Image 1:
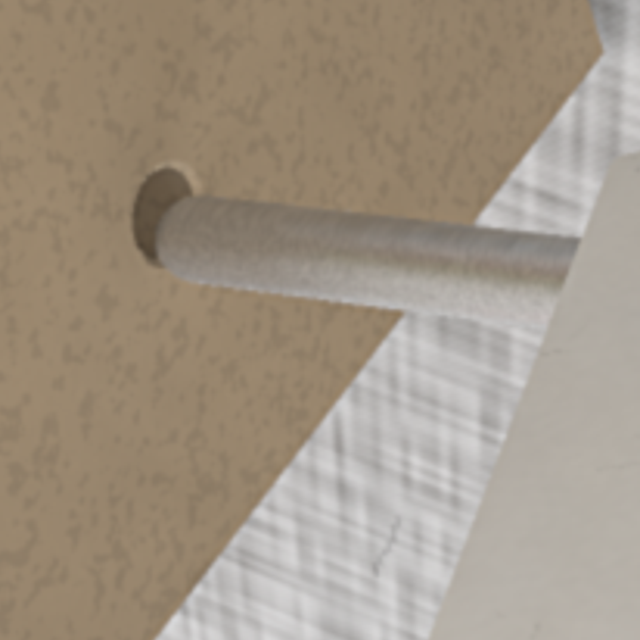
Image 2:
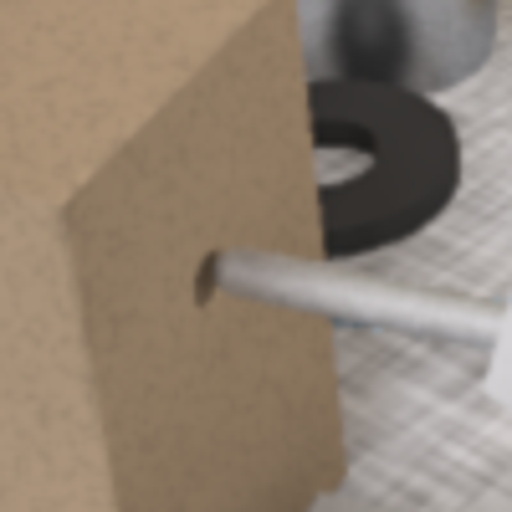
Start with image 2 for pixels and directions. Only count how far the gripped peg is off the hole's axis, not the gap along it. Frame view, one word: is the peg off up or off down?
up

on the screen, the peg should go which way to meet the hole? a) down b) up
a

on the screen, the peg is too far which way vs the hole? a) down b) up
b

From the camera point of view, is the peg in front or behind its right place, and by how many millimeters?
In front, 1.3 mm

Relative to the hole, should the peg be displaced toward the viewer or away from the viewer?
Away from the viewer
